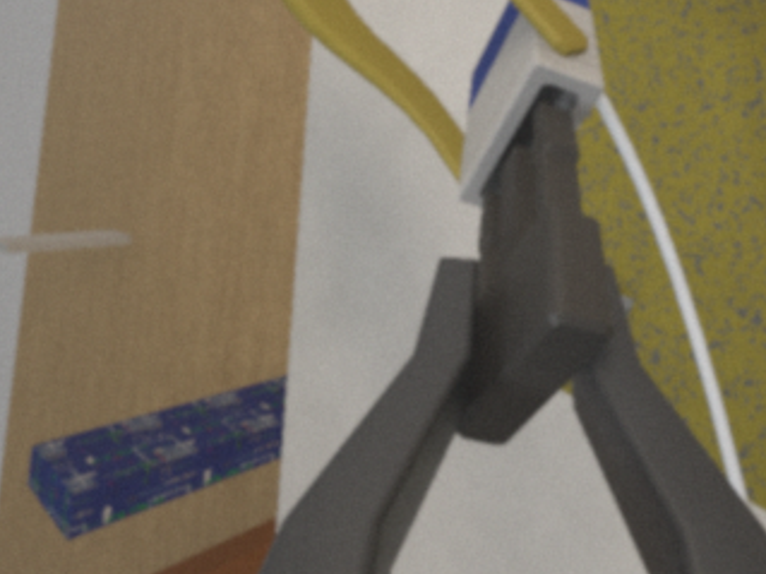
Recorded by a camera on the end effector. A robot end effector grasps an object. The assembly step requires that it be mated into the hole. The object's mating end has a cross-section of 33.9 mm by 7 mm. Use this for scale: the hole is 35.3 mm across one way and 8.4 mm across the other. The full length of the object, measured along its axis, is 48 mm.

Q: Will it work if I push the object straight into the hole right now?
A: Yes. It's lined up and straight, so slide it straight in.
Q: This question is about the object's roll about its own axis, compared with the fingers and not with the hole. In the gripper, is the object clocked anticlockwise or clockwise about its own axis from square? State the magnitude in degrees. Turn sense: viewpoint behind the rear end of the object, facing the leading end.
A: 21° clockwise
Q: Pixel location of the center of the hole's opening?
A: [525, 149]
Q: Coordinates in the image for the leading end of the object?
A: [524, 159]
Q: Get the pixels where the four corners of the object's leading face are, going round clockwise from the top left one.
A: [540, 101], [573, 112], [510, 209], [481, 200]
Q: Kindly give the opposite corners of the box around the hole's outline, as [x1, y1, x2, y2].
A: [476, 81, 582, 207]
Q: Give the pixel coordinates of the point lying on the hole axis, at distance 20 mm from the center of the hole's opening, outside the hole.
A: [526, 223]
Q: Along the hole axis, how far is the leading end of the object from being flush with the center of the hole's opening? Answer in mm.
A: 2.5 mm
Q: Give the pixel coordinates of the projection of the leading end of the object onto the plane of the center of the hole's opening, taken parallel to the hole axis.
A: [524, 150]
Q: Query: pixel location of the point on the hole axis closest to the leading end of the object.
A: [525, 157]
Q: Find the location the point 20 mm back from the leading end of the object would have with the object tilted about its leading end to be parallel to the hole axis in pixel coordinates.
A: [525, 236]
